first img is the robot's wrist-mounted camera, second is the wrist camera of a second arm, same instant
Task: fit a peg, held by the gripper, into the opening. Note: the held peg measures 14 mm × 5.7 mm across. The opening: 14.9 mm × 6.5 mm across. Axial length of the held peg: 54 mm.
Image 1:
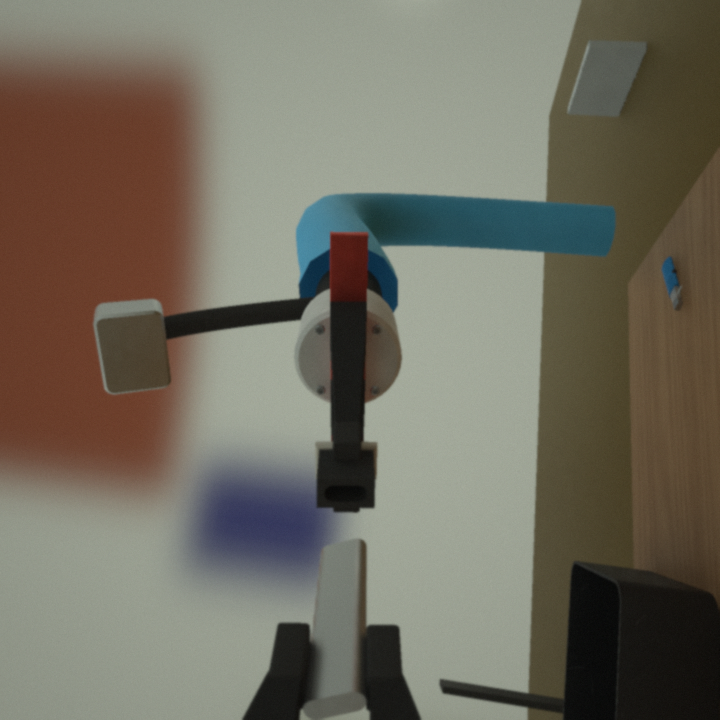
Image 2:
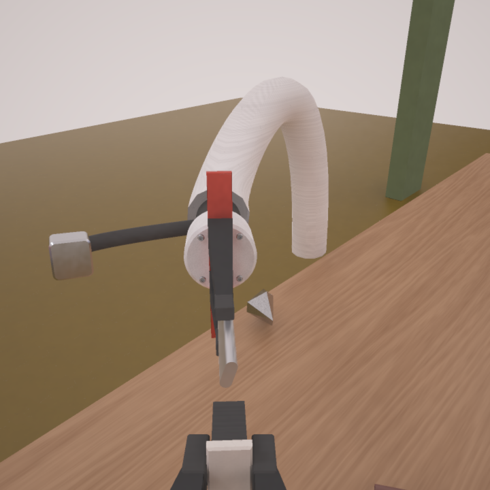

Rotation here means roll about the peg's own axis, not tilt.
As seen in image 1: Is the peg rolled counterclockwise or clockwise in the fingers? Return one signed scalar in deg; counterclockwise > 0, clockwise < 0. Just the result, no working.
18

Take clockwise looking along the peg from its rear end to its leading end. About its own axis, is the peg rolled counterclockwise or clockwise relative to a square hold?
counterclockwise

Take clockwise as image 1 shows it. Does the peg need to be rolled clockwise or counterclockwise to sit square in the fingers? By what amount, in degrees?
18° clockwise
